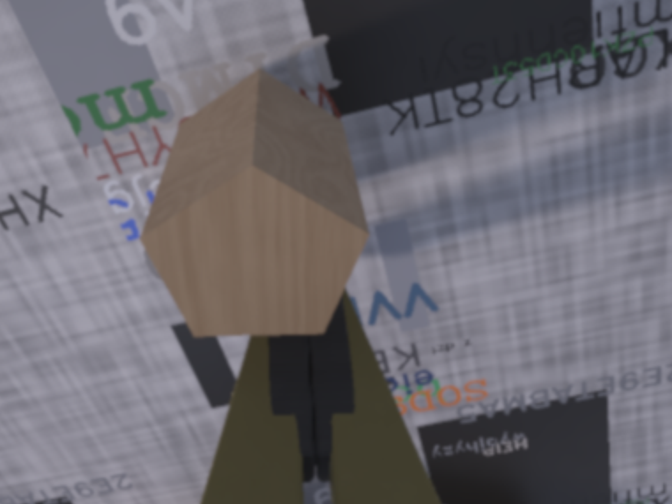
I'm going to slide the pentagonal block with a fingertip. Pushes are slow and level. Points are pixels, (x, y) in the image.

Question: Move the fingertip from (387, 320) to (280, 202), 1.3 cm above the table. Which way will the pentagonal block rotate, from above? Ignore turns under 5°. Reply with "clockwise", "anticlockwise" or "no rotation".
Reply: no rotation
